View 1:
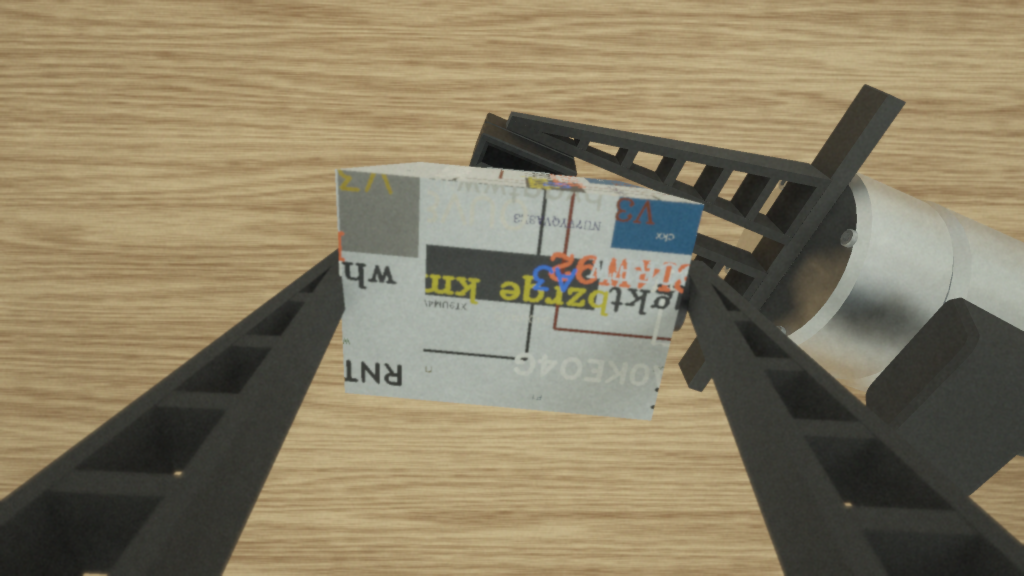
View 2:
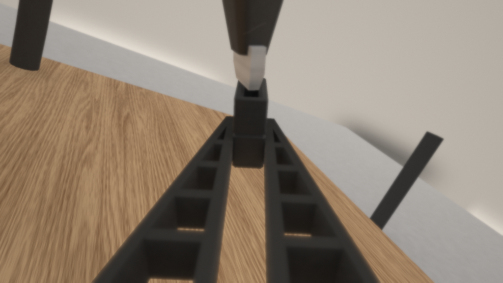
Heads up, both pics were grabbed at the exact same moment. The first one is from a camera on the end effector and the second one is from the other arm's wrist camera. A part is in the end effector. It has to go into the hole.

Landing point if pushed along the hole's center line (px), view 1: (517, 175)
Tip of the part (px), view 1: (517, 176)
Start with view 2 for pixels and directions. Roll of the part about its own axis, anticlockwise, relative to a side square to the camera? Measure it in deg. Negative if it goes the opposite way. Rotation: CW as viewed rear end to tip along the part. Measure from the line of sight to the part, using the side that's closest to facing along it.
+17
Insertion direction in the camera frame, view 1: [0.03, -0.47, 0.88]
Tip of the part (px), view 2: (246, 83)
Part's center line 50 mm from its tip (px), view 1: (511, 259)
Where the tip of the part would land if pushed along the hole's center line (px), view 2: (246, 85)
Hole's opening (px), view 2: (251, 86)
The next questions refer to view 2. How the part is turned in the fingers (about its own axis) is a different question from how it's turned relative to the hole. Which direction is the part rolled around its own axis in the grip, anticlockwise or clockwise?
Clockwise
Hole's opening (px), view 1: (523, 170)
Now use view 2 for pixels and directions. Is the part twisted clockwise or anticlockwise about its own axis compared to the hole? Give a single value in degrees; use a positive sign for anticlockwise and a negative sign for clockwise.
+18
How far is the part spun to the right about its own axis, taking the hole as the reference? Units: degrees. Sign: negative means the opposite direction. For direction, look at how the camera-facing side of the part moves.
+18
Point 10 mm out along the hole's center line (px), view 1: (522, 183)
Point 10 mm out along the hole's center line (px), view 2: (253, 55)
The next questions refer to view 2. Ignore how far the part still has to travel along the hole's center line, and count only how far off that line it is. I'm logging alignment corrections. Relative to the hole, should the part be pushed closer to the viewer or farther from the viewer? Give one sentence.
It should be pushed closer to the viewer.
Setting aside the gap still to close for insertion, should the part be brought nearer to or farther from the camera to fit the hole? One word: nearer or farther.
nearer
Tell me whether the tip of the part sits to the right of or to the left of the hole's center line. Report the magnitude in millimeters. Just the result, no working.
Left, 1.7 mm
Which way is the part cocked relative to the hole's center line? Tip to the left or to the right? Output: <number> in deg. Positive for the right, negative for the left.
0
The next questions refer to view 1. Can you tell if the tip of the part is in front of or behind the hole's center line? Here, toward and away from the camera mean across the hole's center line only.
Behind
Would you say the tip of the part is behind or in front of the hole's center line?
Behind
